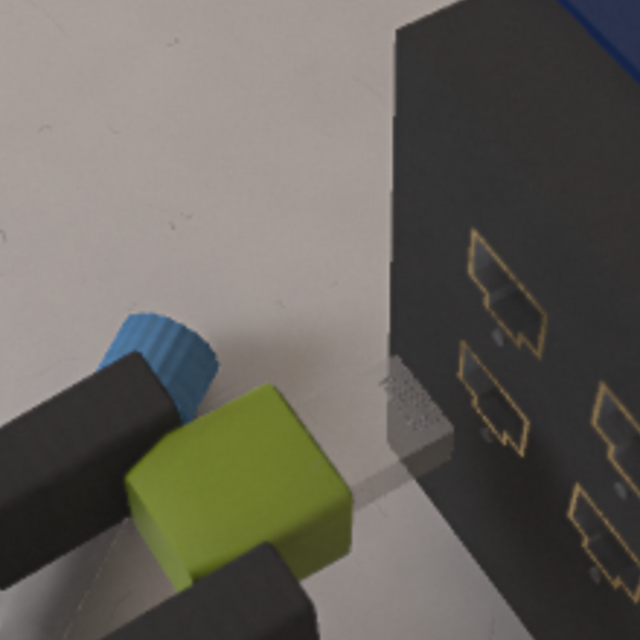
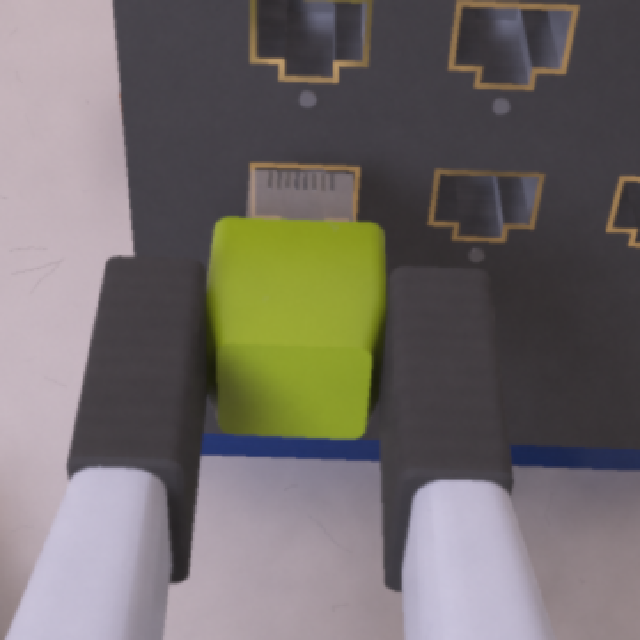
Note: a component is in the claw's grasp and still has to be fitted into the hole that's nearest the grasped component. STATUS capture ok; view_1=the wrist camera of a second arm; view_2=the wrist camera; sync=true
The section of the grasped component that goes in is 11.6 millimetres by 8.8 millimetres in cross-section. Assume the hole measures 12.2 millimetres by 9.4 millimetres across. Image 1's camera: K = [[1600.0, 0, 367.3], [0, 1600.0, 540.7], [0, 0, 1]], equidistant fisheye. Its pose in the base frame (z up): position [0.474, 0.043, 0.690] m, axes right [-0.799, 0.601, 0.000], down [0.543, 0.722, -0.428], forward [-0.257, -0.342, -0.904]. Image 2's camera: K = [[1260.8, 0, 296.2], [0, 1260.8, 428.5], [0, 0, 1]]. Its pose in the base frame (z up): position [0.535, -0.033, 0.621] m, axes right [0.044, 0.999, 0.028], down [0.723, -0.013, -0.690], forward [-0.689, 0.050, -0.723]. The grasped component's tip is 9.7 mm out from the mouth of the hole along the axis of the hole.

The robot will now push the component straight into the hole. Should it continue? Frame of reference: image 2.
Not yet. Tilt the component's tail end 3 degrees away from the camera, pivoting on its leading end. Shift the component 7 mm away from the camera. Then slide it straight in.
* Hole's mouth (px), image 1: (492, 398)
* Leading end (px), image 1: (425, 406)
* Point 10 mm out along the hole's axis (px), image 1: (422, 438)
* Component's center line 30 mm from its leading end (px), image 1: (194, 531)
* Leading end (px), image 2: (300, 195)
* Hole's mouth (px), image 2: (304, 193)
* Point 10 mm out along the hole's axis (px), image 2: (302, 242)
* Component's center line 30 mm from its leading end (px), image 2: (294, 364)
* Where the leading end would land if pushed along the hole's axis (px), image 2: (302, 147)
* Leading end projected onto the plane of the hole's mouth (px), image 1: (494, 366)
